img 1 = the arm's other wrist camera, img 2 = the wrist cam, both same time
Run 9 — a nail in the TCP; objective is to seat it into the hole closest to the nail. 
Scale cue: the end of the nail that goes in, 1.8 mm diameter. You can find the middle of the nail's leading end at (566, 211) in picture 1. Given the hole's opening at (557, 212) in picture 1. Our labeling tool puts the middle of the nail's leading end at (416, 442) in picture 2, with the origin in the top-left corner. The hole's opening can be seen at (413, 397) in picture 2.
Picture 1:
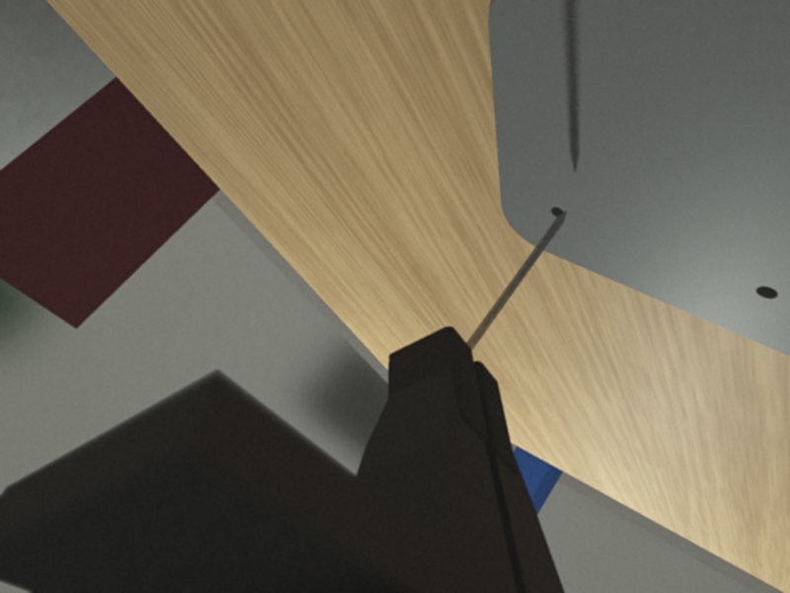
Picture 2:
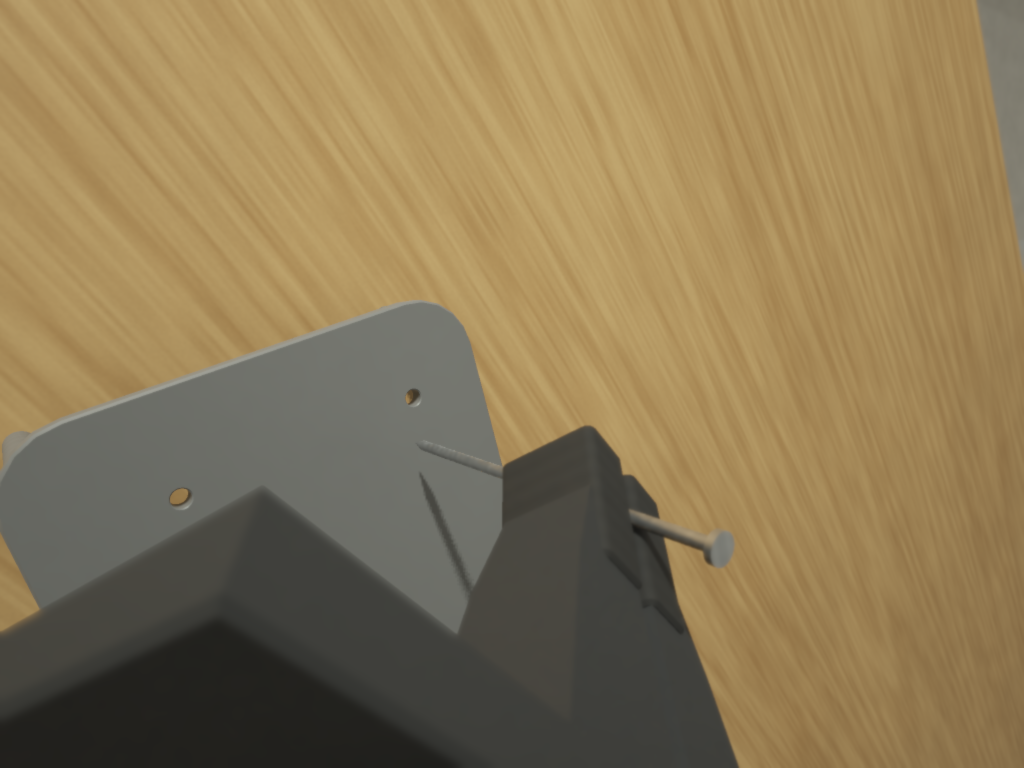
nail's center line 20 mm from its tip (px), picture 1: (516, 280)
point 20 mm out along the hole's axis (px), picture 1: (511, 276)
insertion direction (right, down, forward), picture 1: [0.60, -0.75, 0.29]
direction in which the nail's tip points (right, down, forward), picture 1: [0.60, -0.75, 0.29]
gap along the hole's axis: 4 mm
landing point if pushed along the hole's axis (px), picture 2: (405, 439)
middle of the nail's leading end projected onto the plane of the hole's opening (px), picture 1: (575, 198)
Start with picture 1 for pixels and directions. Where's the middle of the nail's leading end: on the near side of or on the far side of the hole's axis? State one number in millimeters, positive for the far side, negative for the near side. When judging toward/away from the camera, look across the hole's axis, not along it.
-8
